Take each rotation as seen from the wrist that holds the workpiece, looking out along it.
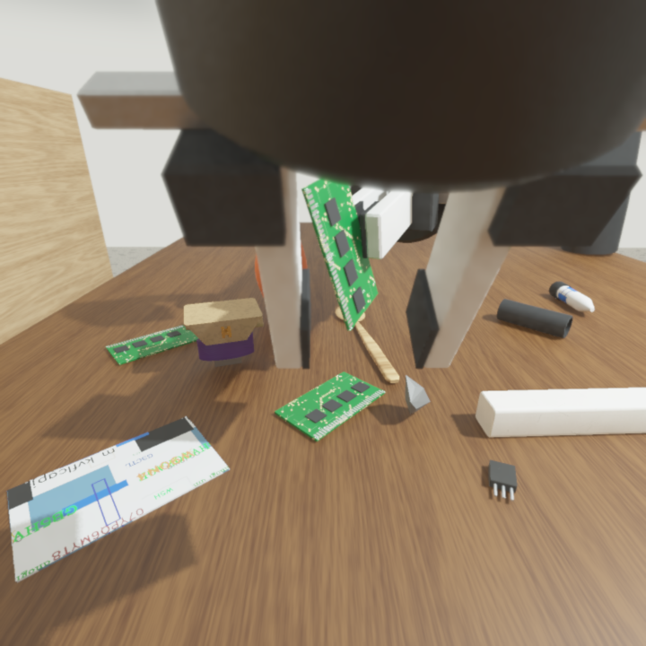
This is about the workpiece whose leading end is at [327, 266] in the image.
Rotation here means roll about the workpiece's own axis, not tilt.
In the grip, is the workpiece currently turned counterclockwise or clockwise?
Clockwise
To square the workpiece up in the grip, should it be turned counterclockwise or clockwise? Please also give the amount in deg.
Counterclockwise, 13 degrees
